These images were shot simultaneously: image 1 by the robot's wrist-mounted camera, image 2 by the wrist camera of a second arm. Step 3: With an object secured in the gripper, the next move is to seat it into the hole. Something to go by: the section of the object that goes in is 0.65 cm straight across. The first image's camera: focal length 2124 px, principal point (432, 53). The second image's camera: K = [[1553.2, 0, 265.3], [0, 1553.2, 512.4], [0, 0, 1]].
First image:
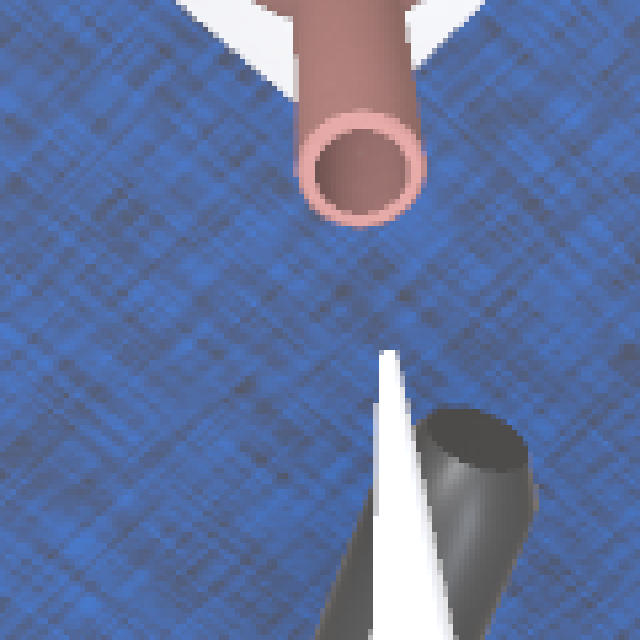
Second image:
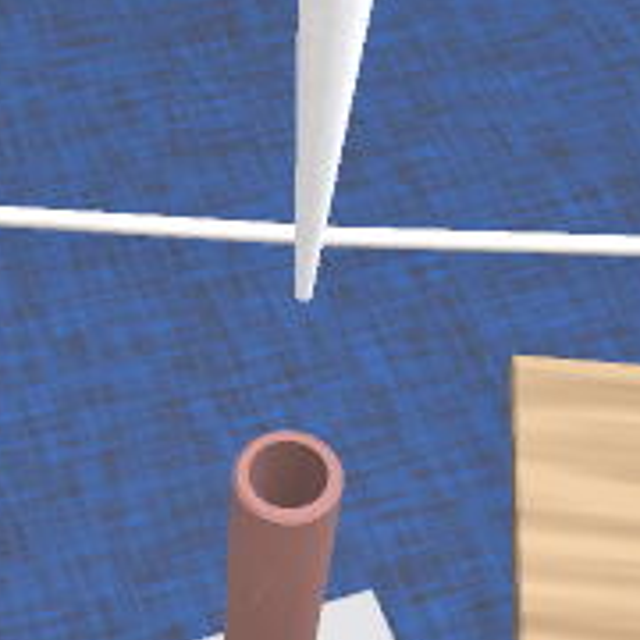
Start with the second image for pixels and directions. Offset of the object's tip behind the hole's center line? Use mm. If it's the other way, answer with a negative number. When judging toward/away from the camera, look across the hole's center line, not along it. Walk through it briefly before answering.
The second image: tip at (302, 294), hole at (288, 474)
The first image: tip at (388, 358), hole at (361, 172)
Let g be the gap along the axis, d the offset away from the second image's camera, and s the offset to the right in the second image
s ≈ -0.5 mm
In the second image it looks 13.7 mm out along the axis: 0.54 g + 0.84 d = 13.7
In the first image it looks 0.8 mm across the axis (right is positive): -0.96 d - 0.28 s = 0.8
Solving: g = 26.4 mm, d = -0.7 mm
Final answer: -0.7

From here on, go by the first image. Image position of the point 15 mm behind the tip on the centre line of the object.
(400, 493)

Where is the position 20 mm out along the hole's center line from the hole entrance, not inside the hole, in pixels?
(372, 305)

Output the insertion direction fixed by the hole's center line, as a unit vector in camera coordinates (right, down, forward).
[-0.07, -0.41, 0.91]

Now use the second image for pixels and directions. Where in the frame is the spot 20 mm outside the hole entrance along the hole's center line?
(303, 339)

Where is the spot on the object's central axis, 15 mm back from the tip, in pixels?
(318, 153)

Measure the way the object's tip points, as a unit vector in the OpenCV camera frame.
[-0.05, 0.52, 0.85]

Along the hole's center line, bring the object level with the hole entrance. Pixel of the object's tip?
(282, 479)

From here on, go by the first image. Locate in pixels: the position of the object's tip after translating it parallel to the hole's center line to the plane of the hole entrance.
(371, 174)

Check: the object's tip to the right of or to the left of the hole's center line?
right
